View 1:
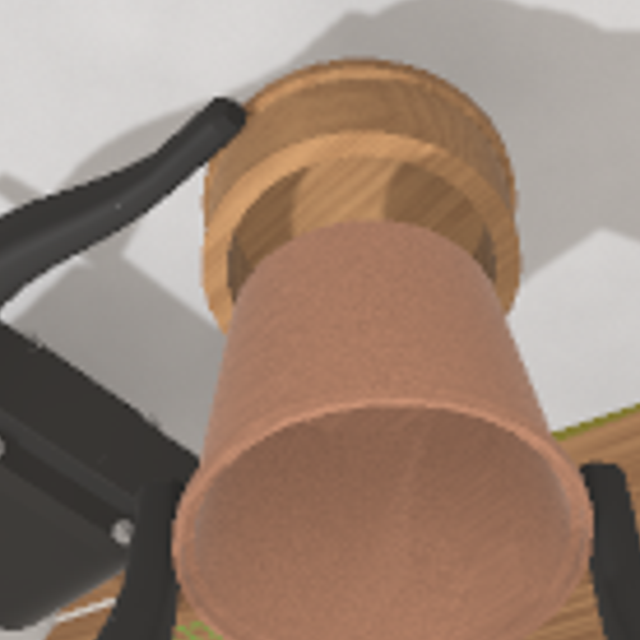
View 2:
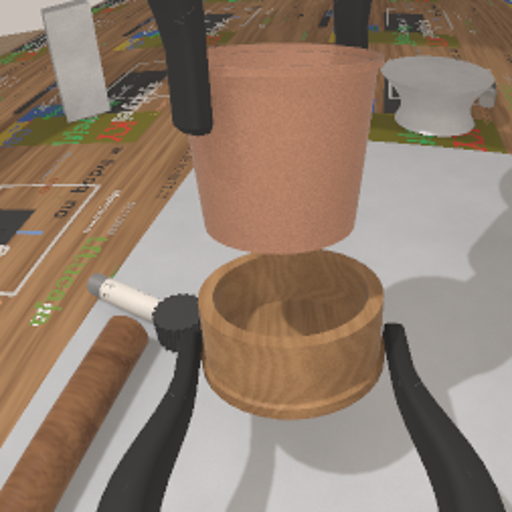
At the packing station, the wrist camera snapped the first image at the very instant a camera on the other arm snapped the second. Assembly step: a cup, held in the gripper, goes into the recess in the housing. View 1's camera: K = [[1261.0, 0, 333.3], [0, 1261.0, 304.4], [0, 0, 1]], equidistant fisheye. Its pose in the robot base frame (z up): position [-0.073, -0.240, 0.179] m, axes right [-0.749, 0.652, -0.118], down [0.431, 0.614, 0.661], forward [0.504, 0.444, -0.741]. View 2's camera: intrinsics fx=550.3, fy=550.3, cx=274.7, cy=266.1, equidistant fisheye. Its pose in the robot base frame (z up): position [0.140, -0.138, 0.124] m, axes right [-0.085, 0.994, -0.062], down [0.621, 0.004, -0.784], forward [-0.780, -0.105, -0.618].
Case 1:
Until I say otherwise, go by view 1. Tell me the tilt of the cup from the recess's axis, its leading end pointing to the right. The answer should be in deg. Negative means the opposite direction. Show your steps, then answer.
Leading end at (366, 333)
30 mm back along its center line: (378, 477)
If it were straight, that would be at (370, 475)
The difference has a component of 7.9 px to the right
At about 7.79 px/mm, that's 7.9 / 7.79 = 1.0 mm
Its tail end leans asin(1.0 / 30) = 2° that way, so its leading end points to the left
=> -2
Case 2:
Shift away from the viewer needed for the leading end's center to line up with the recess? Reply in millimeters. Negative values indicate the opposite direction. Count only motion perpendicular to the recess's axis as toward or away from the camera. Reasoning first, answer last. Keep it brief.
View 1: leading end at (366, 333), recess at (361, 273)
View 2: leading end at (279, 220), recess at (290, 290)
Let g be the gap along the axis, d the offset away from view 1's camera, and s the offset to the right in view 1
s ≈ 0.5 mm
In view 1 it looks 8.8 mm out along the axis: 0.57 g + 0.82 d = 8.8
In view 2 it looks 18.7 mm out along the axis: 0.85 g - 0.37 d + 0.38 s = 18.7
Solving: g = 20.3 mm, d = -3.4 mm
=> +3.4
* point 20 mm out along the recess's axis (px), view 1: (363, 350)
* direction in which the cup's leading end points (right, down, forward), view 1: [-0.03, -0.60, 0.80]
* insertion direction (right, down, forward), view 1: [0.00, -0.59, 0.81]
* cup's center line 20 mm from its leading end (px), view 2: (278, 147)
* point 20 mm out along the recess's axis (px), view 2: (287, 225)
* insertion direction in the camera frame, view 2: [0.05, 0.87, 0.49]
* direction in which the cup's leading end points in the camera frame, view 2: [0.02, 0.88, 0.48]
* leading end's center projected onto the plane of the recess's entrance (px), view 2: (282, 285)
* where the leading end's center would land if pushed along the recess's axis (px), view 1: (363, 256)
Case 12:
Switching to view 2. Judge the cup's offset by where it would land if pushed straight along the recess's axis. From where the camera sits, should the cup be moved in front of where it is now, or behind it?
in front
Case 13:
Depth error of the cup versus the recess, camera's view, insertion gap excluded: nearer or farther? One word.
farther
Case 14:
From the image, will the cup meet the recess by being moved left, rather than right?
No
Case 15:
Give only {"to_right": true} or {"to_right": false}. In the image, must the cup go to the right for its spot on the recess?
{"to_right": true}
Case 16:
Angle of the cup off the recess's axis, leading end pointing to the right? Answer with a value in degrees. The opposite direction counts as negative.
-2
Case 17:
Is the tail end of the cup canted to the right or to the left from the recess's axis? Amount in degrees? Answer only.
2° right
